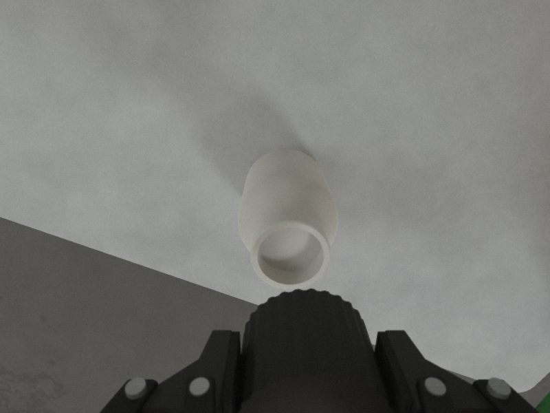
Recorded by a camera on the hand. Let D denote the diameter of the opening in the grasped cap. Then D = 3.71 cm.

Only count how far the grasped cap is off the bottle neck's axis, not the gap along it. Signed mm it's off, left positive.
-2.4 mm
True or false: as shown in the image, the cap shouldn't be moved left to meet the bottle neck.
False
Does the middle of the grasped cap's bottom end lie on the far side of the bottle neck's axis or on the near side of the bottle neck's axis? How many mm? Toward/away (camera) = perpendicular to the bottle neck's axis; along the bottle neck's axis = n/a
far side, 6.7 mm
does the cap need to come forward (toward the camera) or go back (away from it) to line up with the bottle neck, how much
forward, 6.7 mm
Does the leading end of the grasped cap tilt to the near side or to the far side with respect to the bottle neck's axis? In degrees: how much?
0 deg
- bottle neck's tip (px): (290, 257)
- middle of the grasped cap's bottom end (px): (304, 338)
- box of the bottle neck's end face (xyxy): [251, 222, 329, 288]
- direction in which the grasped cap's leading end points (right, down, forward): [0.00, -0.41, 0.91]
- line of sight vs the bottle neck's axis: 33 deg
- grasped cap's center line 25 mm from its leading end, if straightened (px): (311, 409)
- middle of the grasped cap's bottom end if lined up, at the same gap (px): (295, 323)
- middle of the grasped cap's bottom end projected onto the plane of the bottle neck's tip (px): (297, 269)
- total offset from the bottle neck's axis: 7.1 mm
